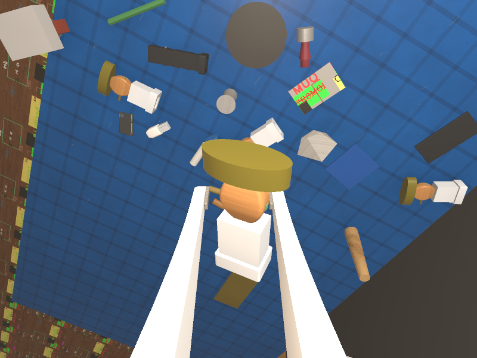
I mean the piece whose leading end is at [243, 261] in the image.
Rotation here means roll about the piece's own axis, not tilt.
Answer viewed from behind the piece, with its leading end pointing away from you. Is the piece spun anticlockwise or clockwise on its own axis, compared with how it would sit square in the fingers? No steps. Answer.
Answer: clockwise
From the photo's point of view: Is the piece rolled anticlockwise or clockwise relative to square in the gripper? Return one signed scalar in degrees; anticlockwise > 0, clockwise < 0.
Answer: -25.8
